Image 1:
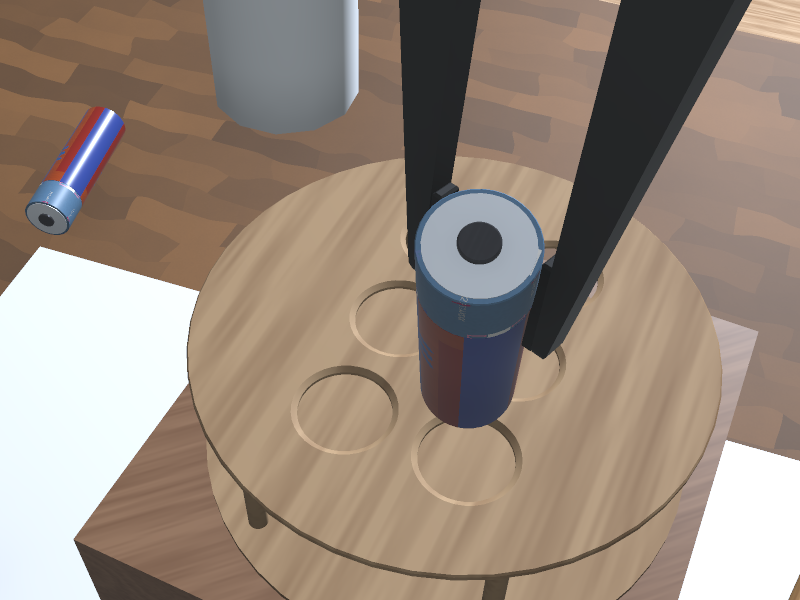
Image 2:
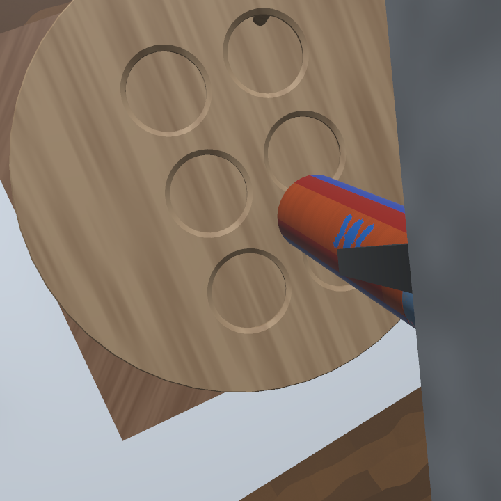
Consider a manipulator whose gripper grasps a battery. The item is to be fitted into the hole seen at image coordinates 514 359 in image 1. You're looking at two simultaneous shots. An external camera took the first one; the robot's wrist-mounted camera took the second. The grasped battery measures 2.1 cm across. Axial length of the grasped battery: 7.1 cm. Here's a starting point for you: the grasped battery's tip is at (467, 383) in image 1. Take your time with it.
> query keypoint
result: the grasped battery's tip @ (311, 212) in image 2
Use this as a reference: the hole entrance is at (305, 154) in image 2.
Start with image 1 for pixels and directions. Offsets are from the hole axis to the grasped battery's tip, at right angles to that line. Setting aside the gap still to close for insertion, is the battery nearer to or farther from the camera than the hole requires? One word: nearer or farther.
nearer
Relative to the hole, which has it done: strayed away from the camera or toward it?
toward
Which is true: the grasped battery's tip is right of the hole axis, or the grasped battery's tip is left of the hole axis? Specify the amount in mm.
Left, 9.8 mm
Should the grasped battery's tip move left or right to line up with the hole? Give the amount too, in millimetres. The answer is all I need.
Right, 9.8 mm
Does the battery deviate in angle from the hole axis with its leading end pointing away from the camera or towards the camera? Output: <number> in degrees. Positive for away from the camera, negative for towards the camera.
+18
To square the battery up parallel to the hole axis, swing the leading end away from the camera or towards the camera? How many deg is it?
Towards, 18°
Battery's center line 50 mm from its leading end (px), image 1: (475, 294)
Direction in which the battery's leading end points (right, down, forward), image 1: [0.03, 0.39, 0.92]
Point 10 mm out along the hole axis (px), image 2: (316, 150)
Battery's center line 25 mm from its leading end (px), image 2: (361, 238)
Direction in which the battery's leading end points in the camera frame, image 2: [-0.37, -0.30, 0.88]
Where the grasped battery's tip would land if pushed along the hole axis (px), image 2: (305, 212)
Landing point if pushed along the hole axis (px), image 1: (465, 397)
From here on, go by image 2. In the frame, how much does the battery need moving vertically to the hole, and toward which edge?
16.1 mm, toward the top edge
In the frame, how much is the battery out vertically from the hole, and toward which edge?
16.1 mm, toward the bottom edge
